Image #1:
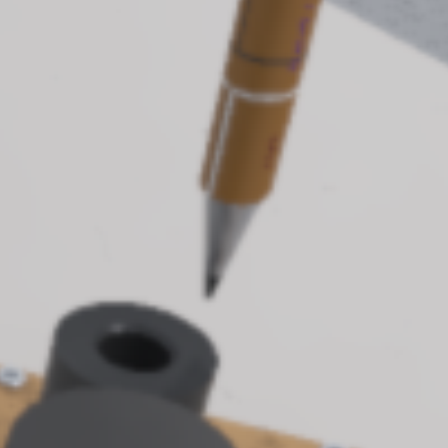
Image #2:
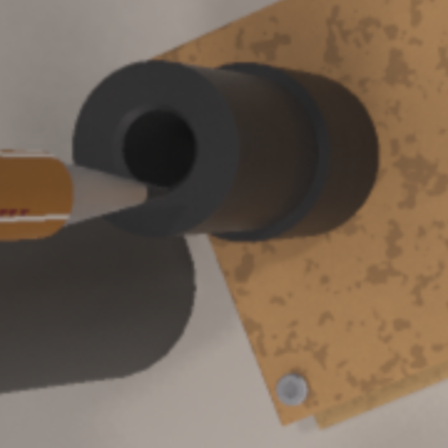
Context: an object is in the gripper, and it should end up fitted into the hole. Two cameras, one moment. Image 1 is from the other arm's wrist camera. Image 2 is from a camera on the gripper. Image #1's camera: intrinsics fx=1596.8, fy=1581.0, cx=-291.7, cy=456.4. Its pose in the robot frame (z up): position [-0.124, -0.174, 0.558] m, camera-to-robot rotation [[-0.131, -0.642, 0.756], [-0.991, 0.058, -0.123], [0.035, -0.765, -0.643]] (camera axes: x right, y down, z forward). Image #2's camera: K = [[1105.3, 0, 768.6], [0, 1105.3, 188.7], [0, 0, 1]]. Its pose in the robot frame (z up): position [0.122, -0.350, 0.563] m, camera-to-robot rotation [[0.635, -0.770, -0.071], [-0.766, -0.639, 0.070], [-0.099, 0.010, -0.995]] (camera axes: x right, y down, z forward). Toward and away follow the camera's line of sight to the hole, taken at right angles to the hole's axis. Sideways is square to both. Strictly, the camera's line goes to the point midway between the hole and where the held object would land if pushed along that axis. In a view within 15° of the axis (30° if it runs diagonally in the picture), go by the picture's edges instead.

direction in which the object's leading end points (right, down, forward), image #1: [0.03, 0.72, 0.69]

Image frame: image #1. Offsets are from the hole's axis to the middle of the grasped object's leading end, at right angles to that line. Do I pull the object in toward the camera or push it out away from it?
Pull it in toward the camera, 4.6 mm.

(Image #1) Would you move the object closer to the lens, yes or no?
Yes
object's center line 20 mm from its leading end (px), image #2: [38, 194]
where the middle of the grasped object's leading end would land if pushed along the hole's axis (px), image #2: [204, 191]
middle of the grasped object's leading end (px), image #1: [207, 298]
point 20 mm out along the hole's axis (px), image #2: [47, 144]
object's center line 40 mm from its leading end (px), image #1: [265, 61]
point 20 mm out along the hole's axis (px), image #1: [164, 236]

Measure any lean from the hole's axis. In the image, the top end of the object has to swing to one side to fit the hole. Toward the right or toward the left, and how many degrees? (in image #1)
Toward the right, 2°

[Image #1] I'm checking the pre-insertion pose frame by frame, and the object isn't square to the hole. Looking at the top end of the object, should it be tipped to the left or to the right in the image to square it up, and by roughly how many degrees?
To the right, about 2°
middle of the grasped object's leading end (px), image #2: [165, 192]
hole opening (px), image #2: [154, 148]

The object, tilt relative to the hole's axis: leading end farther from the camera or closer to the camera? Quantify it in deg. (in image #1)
farther, 5°
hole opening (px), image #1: [135, 347]
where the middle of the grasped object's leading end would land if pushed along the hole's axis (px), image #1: [194, 344]
